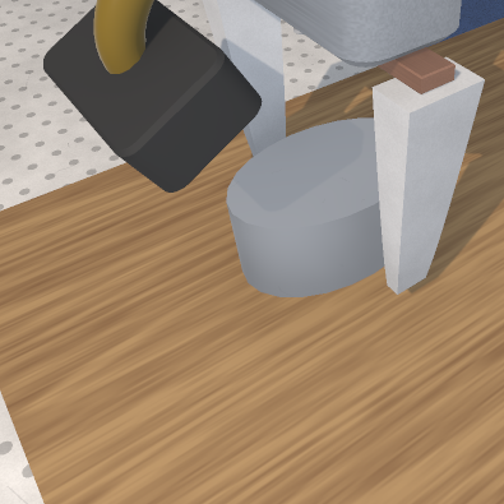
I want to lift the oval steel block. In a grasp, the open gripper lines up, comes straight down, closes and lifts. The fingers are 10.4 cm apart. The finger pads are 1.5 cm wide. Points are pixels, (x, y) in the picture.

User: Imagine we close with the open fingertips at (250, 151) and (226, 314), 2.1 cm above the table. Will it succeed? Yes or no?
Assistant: No
